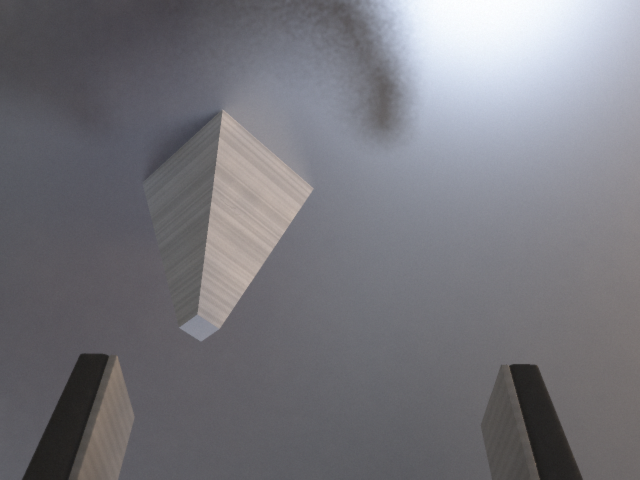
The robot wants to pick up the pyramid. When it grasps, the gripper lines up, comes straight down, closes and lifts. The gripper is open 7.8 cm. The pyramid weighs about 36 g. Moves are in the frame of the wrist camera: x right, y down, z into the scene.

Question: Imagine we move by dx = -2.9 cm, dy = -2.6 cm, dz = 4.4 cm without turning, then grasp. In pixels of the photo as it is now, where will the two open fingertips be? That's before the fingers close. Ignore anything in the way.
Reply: [70, 260] and [345, 267]

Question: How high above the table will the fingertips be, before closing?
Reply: 3.7 cm

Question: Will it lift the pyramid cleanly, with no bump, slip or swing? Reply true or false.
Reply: true

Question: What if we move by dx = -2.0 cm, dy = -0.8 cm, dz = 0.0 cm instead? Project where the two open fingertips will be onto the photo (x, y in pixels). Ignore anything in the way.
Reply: [34, 351] and [397, 360]

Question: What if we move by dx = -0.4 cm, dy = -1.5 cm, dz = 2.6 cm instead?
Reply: [141, 302] and [445, 310]

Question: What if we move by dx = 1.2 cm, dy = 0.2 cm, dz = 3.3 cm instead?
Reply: [210, 365] and [502, 373]

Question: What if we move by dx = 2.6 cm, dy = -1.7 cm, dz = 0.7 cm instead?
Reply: [251, 304] and [595, 313]

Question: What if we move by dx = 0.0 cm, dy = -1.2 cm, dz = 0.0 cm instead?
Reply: [126, 331] and [489, 340]
